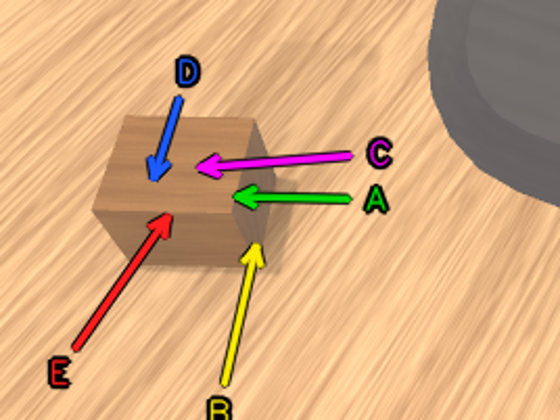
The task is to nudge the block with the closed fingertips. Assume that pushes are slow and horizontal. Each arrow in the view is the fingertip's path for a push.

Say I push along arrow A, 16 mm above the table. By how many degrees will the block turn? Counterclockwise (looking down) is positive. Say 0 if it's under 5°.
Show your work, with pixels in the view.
The push goes from (347, 199) to (237, 196).
In the view, it goes mostly left.
The center of mass is at (192, 192). Projected to the push's height, it's at (194, 196).
The push's line passes through the center of mass.
Pushing left, through the center of mass, slides it with almost no turn.
Answer: 0
